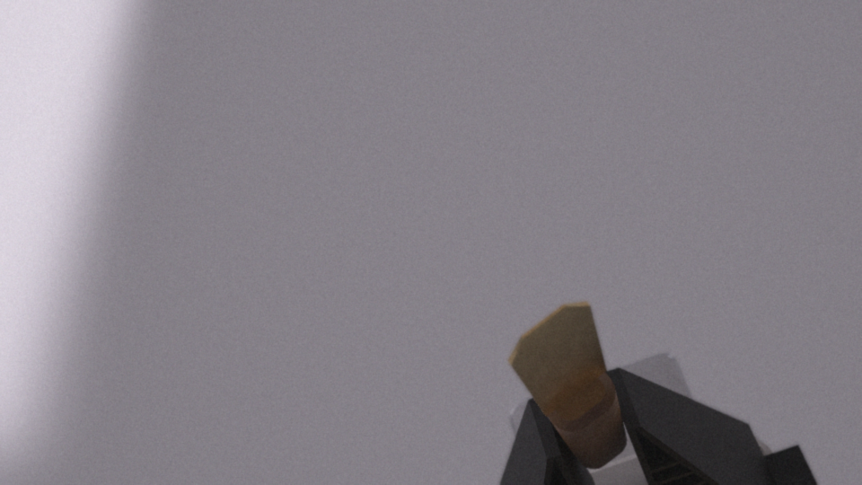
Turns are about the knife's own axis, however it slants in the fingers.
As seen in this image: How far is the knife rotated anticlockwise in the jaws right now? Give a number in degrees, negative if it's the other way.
18
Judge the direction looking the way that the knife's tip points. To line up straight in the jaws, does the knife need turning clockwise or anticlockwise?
anticlockwise
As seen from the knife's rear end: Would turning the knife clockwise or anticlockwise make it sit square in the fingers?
anticlockwise
